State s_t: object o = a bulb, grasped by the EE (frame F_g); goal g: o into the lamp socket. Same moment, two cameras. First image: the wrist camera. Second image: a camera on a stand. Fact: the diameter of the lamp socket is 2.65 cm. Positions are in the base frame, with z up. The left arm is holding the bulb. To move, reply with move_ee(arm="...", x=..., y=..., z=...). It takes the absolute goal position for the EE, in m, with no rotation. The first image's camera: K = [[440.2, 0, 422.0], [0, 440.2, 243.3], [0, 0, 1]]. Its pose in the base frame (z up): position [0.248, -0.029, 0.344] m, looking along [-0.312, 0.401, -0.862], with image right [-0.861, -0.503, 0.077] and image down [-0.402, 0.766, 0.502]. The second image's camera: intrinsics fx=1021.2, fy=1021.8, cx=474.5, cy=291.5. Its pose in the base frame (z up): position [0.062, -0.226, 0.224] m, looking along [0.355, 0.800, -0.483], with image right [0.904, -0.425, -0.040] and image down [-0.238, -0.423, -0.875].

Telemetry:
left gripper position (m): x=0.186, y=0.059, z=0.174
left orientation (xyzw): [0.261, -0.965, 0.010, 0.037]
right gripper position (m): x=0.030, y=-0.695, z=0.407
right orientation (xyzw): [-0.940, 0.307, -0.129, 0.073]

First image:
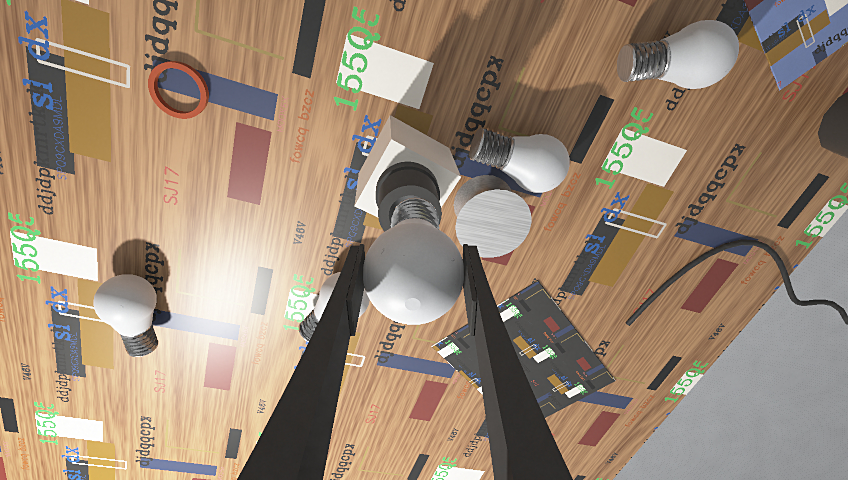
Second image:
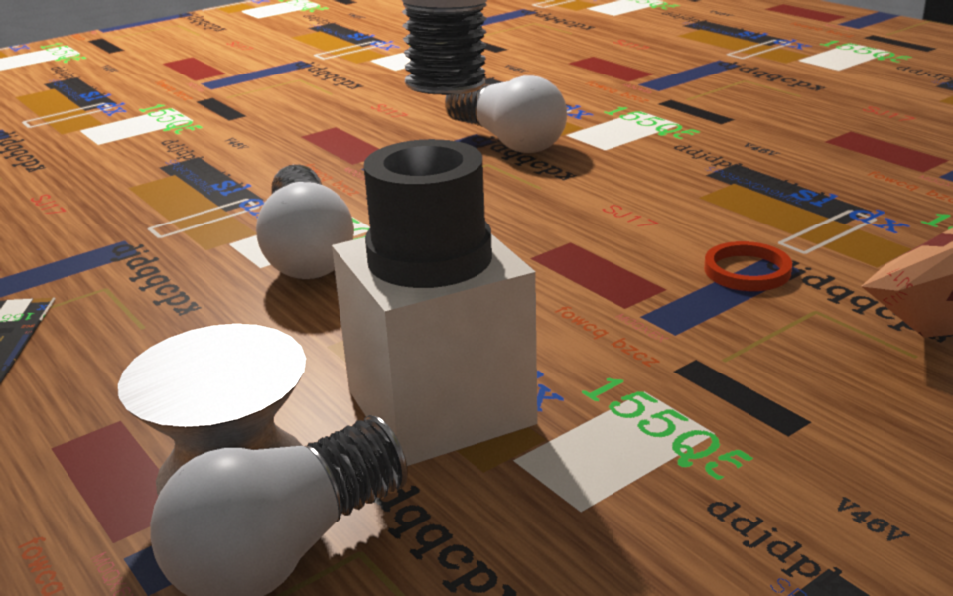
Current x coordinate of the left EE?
0.186 m
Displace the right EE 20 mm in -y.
move_ee(arm="right", x=0.030, y=-0.715, z=0.407)
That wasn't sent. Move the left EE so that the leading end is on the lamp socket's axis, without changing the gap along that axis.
move_ee(arm="left", x=0.181, y=0.070, z=0.174)
